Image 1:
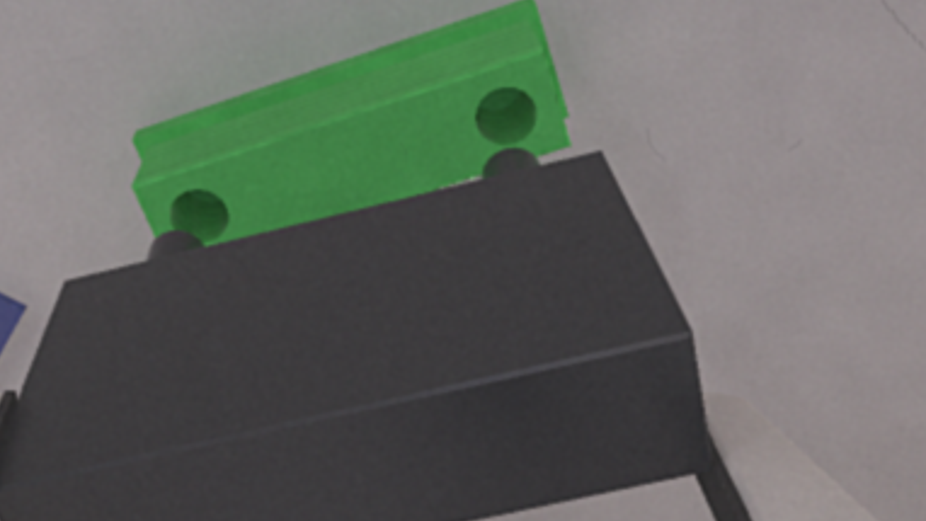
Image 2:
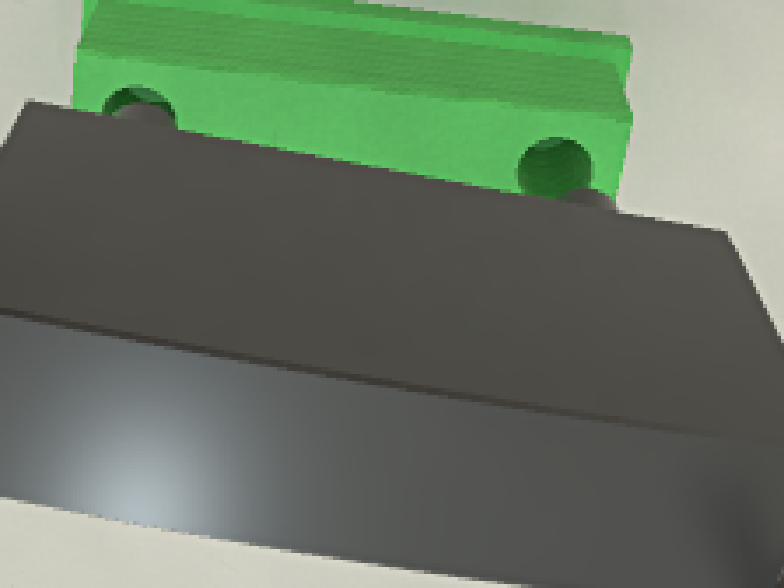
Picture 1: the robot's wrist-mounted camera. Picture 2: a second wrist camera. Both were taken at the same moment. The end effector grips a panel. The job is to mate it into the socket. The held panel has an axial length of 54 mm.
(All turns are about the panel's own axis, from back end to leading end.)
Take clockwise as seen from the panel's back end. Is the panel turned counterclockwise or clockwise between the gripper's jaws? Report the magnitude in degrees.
15° counterclockwise
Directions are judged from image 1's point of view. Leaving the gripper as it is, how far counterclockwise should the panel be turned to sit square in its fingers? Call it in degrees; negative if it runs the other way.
-15
